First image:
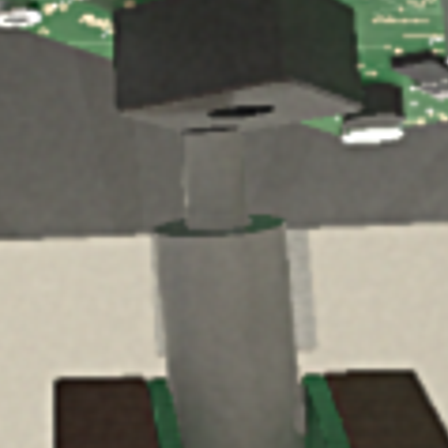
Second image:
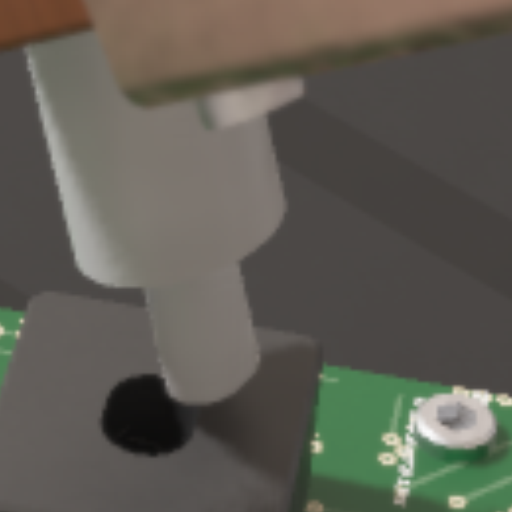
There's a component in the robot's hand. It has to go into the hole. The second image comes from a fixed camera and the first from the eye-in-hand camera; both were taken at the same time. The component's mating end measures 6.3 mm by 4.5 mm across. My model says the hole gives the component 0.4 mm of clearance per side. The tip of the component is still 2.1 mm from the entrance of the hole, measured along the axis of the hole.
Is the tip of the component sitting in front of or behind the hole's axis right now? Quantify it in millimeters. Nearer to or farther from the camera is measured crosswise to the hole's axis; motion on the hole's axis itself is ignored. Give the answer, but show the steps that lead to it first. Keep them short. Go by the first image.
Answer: The first image: tip at (209, 129), hole at (240, 112)
The second image: tip at (214, 377), hole at (150, 414)
Let g be the gap along the axis, d the offset away from the first image's camera, and s the offset to the right in the first image
s ≈ -3.2 mm
In the first image it looks 1.6 mm out along the axis: 0.98 g + 0.22 d = 1.6
In the second image it looks 3.5 mm across the axis (right is positive): -0.81 d - 0.59 s = 3.5
Solving: g = 2.1 mm, d = -2.0 mm
Answer: In front, 2.0 mm
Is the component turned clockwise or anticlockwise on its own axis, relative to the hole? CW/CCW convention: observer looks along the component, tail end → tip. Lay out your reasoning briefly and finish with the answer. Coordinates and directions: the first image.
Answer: Across its tip, its midline runs from (179, 131) to (240, 127)
Matched to the hole, that would run from (182, 130) to (237, 129)
So it's rolled about 21° clockwise
Answer: Clockwise
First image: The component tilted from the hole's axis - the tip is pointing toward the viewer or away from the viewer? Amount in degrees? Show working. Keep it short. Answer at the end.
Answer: If it were straight, the component would be seen about 78° from end-on
It's seen about 97° from end-on
Its tail end leans 97 - 78 = 19° away from the viewer, so its tip points toward the viewer
Answer: Toward, 19°
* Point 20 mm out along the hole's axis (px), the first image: (254, 310)
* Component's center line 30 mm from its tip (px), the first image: (236, 421)
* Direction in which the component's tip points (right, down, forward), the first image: [-0.10, -0.99, -0.06]
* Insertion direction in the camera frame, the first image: [-0.02, -0.97, 0.26]
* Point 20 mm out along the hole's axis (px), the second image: (174, 139)
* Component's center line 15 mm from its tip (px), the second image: (161, 148)
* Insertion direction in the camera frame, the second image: [-0.05, 0.85, 0.53]
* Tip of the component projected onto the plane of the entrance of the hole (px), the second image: (211, 404)
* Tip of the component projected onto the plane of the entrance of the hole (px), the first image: (208, 109)
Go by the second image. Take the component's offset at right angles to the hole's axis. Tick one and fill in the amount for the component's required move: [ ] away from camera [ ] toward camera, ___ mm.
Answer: Toward camera, 1.4 mm
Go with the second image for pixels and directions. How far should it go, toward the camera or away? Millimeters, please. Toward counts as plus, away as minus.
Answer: +1.4 mm
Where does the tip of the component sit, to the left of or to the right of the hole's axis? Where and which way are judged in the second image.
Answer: Right
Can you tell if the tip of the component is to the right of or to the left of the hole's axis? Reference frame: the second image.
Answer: Right
